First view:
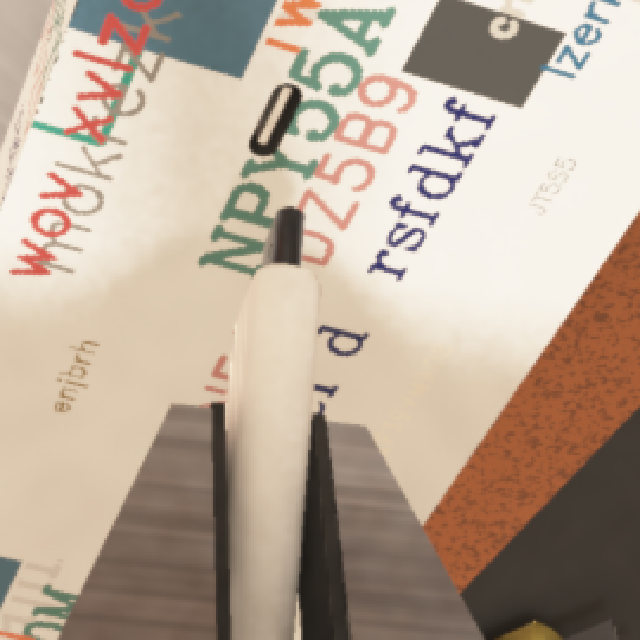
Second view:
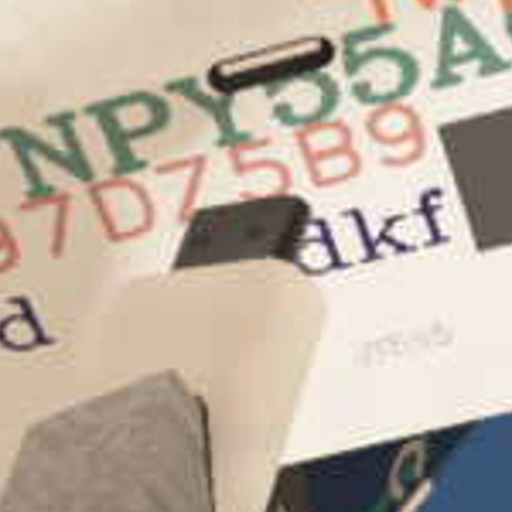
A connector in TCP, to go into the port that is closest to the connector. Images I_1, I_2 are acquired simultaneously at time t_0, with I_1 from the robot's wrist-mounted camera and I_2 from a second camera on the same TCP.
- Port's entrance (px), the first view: [275, 120]
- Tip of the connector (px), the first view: [284, 229]
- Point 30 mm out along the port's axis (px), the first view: [294, 357]
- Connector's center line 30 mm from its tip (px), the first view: [249, 581]
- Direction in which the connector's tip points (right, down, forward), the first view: [0.12, -0.79, 0.60]
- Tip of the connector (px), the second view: [252, 212]
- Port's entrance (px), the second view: [271, 64]
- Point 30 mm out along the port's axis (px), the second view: [316, 411]
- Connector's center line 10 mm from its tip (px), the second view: [206, 337]
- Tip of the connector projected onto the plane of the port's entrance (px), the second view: [238, 89]
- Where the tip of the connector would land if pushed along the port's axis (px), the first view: [277, 145]
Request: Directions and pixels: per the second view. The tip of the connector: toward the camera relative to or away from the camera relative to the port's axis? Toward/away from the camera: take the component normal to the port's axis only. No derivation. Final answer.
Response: Away
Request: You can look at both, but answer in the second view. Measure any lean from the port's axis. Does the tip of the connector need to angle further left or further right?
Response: Further left
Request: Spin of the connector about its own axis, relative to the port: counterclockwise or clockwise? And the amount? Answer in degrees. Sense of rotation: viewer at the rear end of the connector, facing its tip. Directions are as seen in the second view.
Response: Counterclockwise, 10°
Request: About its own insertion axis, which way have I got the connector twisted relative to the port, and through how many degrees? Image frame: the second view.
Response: Counterclockwise, through 10 degrees.
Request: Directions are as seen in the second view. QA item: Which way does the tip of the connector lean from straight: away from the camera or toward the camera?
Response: The tip leans 4° toward the camera.
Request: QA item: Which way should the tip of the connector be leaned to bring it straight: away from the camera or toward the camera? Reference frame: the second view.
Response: The tip should be leaned 4° away from the camera.
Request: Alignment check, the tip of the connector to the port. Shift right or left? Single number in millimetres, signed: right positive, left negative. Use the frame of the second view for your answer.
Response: 2.3
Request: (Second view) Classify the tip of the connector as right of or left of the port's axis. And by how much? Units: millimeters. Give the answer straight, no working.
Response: Left, 2.3 mm
